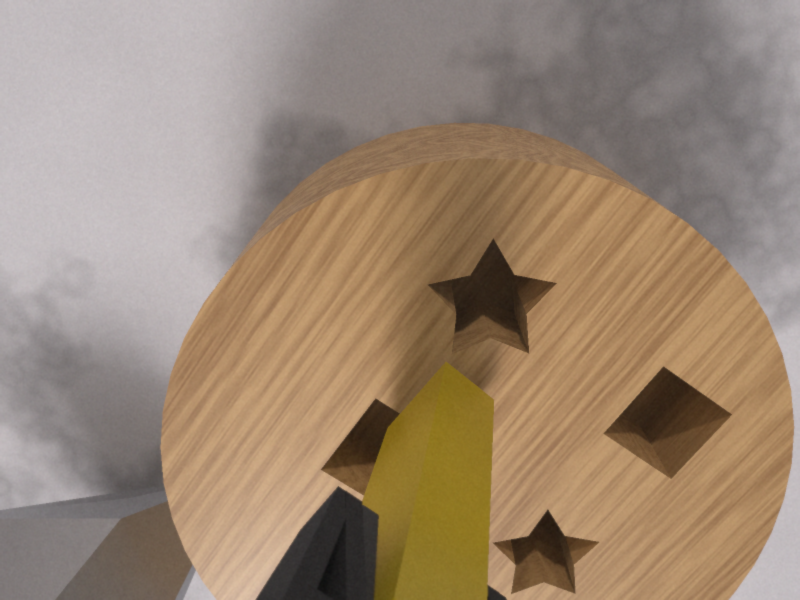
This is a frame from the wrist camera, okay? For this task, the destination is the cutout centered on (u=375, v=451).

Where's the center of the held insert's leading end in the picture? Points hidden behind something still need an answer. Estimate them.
(440, 411)

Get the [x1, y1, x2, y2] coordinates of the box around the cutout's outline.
[320, 398, 430, 502]

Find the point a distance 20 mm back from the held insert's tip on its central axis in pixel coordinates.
(429, 467)

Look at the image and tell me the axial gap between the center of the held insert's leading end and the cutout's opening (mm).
0.8

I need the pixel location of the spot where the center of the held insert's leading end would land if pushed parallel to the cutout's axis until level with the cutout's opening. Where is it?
(440, 409)

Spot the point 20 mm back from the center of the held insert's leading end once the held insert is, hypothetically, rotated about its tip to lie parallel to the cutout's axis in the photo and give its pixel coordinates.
(446, 476)

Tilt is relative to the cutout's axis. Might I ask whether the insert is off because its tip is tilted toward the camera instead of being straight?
No

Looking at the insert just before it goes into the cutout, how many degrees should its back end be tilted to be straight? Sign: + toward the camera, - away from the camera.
-4°

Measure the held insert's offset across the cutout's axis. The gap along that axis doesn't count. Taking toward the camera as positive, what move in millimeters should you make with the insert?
-8.0 mm

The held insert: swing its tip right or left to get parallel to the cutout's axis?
Left

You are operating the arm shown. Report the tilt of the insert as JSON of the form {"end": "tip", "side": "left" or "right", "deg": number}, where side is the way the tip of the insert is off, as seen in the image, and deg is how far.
{"end": "tip", "side": "right", "deg": 7}

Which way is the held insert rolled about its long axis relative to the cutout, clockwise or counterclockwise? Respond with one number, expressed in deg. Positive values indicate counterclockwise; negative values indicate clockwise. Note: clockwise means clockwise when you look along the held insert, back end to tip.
-3
